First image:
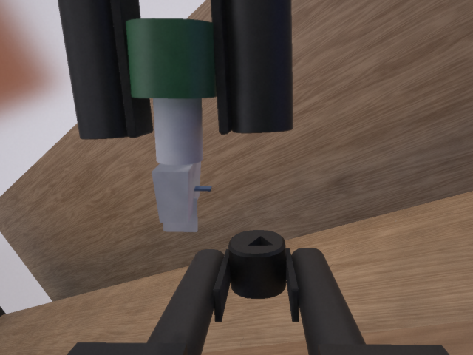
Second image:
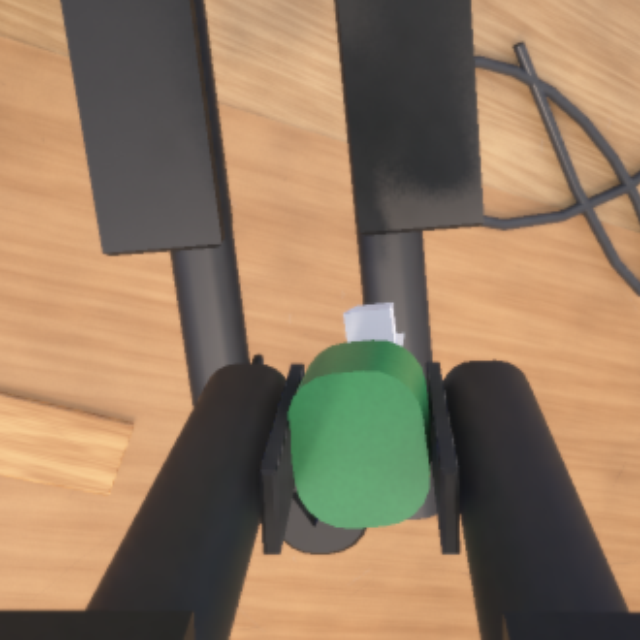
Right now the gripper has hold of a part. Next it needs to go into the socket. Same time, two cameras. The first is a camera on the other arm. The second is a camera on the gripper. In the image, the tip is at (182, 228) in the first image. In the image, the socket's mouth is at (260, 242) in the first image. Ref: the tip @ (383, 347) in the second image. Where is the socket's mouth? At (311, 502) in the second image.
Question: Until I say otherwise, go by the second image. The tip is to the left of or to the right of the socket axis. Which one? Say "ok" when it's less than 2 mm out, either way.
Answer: right
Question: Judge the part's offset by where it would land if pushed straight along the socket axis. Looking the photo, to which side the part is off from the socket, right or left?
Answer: Right
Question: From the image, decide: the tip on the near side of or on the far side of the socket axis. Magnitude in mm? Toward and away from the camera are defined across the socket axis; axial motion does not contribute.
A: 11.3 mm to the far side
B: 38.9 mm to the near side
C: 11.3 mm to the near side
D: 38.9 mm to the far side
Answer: B
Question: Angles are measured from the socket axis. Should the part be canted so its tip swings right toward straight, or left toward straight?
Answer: Left
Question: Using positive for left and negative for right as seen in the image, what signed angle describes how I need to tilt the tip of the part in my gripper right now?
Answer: 4°
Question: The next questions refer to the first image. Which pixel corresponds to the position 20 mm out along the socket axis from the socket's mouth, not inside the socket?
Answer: (258, 186)
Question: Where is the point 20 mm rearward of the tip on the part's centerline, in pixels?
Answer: (179, 141)
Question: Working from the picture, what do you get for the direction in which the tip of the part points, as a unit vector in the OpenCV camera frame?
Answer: [-0.01, 0.96, 0.28]
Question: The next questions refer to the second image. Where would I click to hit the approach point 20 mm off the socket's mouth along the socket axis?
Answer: (302, 556)
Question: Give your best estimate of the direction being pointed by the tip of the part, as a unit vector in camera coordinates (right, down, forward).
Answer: [0.13, -0.11, 0.99]
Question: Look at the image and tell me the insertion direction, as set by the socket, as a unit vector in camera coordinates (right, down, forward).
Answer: [0.06, -0.12, 0.99]
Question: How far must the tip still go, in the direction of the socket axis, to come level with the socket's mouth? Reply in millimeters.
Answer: 21.2 mm
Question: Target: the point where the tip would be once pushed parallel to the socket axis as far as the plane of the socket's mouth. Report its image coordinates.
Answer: (383, 314)
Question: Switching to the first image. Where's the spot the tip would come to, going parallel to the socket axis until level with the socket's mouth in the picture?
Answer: (190, 307)
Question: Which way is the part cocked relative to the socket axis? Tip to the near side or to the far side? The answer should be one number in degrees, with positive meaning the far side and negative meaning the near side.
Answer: 1
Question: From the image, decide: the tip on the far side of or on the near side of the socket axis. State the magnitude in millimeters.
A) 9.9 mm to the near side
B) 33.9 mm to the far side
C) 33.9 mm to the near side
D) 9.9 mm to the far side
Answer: C
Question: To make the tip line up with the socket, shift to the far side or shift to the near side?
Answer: far side
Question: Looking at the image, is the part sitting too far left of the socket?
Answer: Yes
